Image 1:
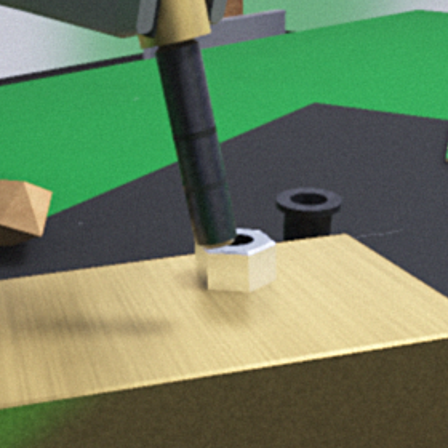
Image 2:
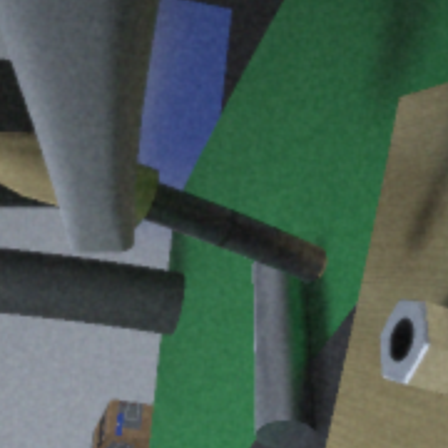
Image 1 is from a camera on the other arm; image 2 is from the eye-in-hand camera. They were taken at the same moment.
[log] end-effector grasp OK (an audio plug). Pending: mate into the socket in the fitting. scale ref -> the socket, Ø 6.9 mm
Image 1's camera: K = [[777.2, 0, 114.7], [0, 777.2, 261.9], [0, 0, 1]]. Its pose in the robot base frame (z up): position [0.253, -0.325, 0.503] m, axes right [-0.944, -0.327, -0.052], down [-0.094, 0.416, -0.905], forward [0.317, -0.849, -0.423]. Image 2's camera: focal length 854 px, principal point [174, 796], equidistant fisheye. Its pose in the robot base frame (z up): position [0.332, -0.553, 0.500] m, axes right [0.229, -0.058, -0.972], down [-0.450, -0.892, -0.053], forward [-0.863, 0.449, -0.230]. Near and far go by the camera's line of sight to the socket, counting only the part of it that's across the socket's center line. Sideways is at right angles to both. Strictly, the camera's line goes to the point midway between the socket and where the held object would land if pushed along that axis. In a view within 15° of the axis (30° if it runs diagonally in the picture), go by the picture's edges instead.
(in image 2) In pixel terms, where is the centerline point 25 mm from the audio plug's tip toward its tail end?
[175, 209]
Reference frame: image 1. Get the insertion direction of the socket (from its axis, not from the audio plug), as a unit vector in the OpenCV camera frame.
[0.07, 0.93, 0.35]
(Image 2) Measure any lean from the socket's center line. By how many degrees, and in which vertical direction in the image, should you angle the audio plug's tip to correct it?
9° up
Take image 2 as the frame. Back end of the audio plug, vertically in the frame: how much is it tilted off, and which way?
9°, up
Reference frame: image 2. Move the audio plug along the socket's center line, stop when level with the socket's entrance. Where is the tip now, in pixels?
[356, 277]
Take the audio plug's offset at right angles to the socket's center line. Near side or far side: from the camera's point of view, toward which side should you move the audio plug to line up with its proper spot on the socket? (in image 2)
Near side
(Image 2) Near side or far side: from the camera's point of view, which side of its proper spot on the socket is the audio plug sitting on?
Far side
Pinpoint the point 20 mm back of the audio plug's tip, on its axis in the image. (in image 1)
[190, 112]
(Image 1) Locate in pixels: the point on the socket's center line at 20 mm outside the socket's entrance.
[232, 127]
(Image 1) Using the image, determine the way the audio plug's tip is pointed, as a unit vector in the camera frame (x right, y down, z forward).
[0.23, 0.93, 0.29]
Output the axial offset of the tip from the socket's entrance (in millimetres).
6.7 mm
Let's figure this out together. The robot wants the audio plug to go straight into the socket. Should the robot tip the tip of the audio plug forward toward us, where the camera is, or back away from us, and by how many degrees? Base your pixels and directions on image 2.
Forward toward us, 4 degrees.
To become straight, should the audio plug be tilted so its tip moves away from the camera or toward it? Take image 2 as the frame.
It should be tilted so its tip moves toward the camera.
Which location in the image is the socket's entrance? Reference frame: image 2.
[401, 339]
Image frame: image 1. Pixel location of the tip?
[217, 244]
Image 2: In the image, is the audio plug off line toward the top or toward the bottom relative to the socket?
Toward the top
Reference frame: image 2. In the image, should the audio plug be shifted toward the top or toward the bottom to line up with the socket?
Toward the bottom
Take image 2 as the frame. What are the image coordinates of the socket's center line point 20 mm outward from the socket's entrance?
[272, 308]
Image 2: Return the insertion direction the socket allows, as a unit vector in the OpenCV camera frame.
[0.95, 0.01, 0.30]
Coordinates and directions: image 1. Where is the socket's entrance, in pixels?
[234, 239]
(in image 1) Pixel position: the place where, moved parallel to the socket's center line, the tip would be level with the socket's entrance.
[218, 285]
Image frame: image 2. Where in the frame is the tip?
[319, 267]
